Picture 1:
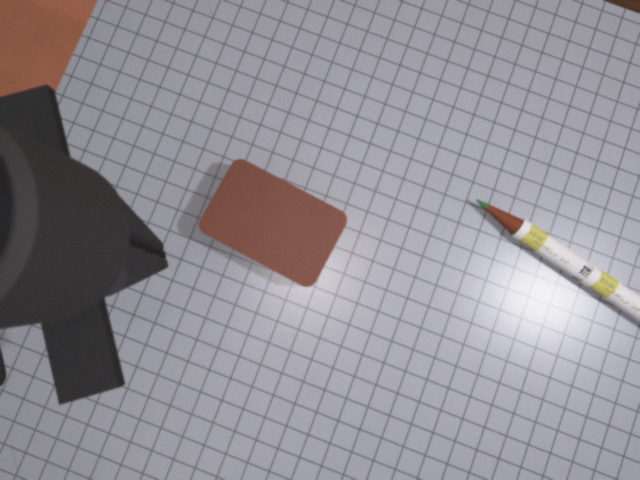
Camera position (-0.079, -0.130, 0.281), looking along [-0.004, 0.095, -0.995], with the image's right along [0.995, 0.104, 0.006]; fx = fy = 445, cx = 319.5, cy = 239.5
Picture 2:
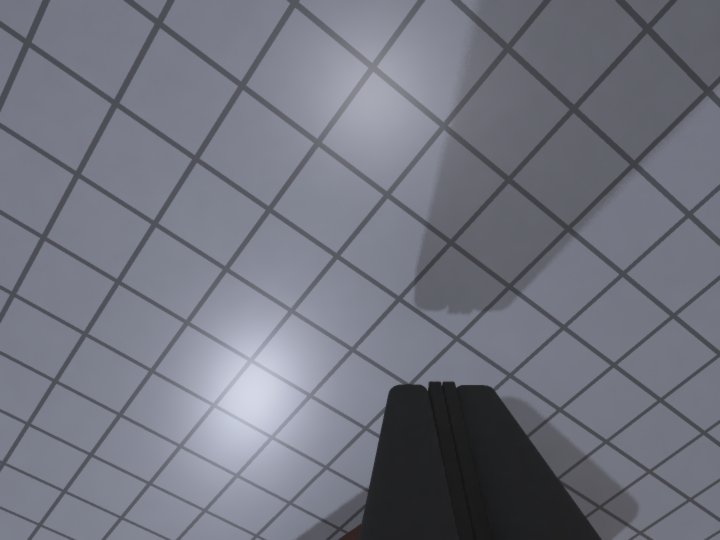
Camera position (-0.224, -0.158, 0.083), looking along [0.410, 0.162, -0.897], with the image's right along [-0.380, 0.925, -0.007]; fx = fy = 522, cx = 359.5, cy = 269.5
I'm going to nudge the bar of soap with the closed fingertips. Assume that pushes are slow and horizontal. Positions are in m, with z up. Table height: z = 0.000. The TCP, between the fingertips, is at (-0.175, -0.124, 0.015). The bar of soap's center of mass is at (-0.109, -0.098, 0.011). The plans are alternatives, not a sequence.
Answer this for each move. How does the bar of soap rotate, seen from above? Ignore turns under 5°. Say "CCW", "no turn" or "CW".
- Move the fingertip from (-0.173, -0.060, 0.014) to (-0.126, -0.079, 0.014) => CW
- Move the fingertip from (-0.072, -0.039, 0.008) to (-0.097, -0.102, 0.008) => CW
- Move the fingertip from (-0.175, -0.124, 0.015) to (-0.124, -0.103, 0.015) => CW
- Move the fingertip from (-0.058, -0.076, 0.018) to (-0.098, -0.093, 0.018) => CW
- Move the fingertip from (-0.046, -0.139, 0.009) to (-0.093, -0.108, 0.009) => no turn
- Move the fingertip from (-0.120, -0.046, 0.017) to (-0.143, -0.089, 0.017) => CCW
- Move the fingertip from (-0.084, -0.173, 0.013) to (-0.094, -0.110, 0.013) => CCW
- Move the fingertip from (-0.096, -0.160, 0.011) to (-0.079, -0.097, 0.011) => CCW
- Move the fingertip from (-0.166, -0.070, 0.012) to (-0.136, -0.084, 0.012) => no turn
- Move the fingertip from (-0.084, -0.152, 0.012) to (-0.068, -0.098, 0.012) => CCW
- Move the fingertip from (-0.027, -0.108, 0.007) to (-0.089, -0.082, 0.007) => CCW
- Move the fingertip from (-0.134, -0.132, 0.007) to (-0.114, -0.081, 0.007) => CW
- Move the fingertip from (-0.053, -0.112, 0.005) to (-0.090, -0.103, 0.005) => no turn
